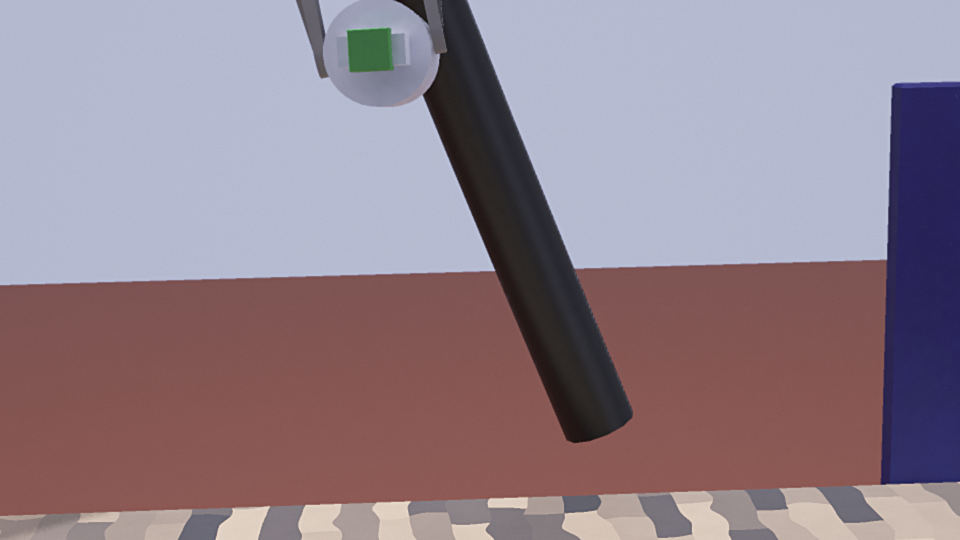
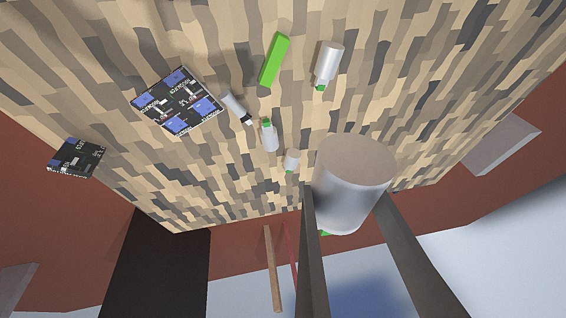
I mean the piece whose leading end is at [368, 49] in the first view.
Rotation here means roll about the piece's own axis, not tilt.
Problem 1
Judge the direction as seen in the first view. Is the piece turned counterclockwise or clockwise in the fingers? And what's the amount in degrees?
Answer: Clockwise, 9 deg
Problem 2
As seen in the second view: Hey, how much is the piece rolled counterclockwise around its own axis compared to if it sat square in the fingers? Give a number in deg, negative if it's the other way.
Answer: 9
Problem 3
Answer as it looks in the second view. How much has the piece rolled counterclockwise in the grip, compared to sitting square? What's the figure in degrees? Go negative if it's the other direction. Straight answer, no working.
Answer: 9
